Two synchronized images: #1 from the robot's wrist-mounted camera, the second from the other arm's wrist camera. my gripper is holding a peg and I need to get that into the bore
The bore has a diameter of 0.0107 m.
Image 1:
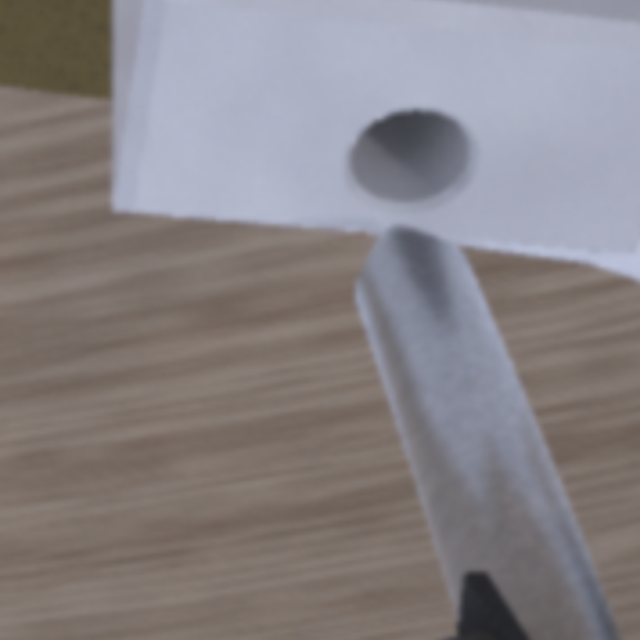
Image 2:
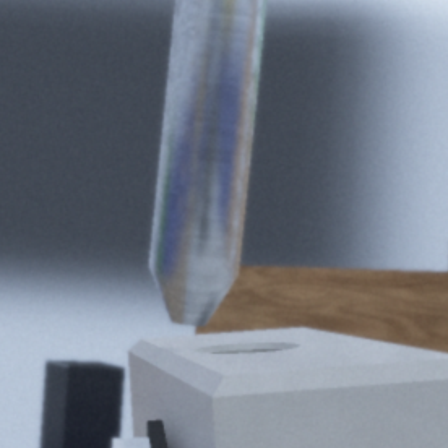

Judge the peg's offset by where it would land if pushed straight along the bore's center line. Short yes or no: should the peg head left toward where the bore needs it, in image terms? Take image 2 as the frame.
No
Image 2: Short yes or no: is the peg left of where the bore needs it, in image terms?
Yes
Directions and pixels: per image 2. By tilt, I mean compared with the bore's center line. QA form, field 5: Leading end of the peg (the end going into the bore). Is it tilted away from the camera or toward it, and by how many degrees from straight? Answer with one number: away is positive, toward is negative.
2°
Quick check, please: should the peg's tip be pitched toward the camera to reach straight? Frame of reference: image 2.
Yes
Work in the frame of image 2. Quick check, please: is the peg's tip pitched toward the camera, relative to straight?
No
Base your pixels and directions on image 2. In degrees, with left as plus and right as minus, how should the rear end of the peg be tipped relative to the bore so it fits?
+10°
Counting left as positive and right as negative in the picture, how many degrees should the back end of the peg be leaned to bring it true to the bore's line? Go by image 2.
10°
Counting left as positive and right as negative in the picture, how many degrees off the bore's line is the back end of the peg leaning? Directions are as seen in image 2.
-10°
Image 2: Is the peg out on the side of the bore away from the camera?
No
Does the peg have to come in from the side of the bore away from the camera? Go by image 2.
No
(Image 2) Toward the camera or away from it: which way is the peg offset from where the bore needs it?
Toward
